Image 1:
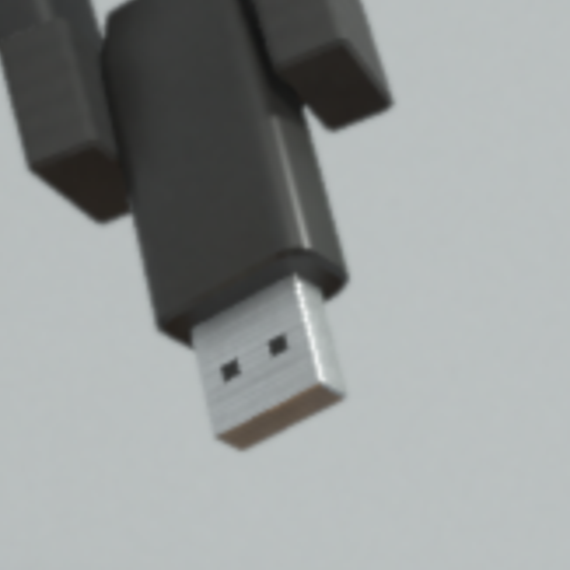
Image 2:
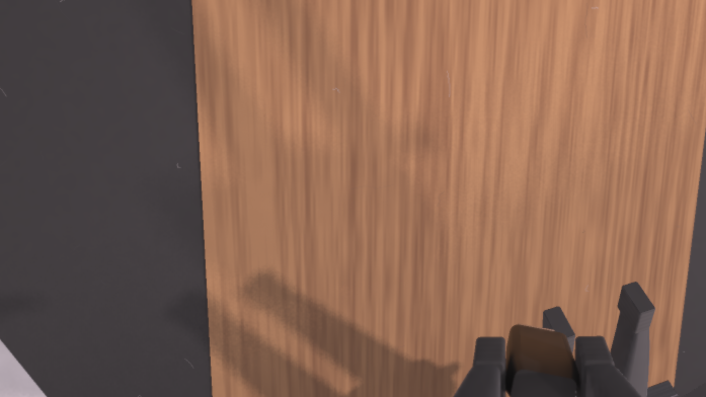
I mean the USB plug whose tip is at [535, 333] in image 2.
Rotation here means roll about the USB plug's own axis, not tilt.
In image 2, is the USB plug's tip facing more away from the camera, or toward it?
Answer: away

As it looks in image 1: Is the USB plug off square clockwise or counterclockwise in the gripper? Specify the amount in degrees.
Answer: 11.9 degrees counterclockwise

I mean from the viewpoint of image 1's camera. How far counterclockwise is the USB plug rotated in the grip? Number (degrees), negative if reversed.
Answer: 11.9

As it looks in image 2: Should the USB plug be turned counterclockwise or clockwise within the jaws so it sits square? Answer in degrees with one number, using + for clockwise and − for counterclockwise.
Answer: -11.9

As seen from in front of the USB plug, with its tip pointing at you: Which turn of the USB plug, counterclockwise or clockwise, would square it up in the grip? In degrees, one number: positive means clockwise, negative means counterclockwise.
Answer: 11.9
